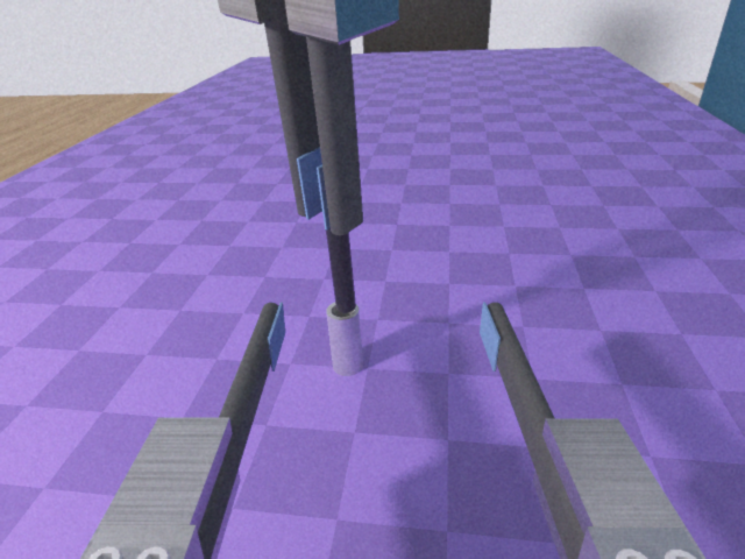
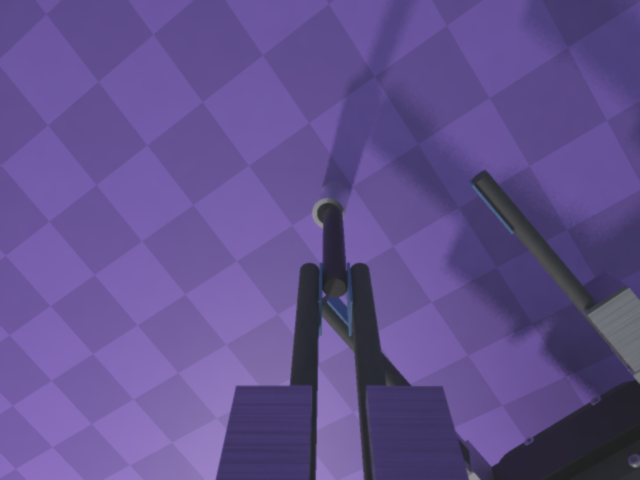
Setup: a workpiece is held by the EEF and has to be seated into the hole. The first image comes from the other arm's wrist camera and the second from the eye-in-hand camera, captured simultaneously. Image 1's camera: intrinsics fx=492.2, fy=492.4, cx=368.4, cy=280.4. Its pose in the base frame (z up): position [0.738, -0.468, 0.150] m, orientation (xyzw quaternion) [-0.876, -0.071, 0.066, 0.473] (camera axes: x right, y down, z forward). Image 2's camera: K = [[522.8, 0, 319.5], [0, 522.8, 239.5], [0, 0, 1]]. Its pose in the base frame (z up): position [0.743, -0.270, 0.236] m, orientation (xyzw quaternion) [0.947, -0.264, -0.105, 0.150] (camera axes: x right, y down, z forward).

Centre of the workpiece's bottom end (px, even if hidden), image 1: [346, 306]
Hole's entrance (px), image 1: [342, 309]
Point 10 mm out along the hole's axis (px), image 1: [340, 289]
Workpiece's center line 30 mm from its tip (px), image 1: [339, 248]
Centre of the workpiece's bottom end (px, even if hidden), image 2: [332, 215]
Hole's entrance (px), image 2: [328, 213]
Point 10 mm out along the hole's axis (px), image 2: [325, 221]
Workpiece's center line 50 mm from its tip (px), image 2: [334, 279]
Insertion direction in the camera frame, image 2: [0.12, -0.34, 0.93]
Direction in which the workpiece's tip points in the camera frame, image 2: [0.01, -0.45, 0.89]
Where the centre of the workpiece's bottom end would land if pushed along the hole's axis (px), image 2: [333, 213]
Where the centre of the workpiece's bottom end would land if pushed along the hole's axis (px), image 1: [346, 311]

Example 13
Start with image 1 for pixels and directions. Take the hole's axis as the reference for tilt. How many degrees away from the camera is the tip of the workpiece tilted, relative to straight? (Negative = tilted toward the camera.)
9°

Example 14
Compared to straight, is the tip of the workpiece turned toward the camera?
No

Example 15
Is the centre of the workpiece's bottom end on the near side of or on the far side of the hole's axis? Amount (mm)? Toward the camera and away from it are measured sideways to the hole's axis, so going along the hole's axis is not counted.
Near side, 1.5 mm

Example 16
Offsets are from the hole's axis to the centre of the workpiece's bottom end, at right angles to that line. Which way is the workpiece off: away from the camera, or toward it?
toward

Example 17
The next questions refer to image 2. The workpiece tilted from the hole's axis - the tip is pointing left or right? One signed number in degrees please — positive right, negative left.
-8
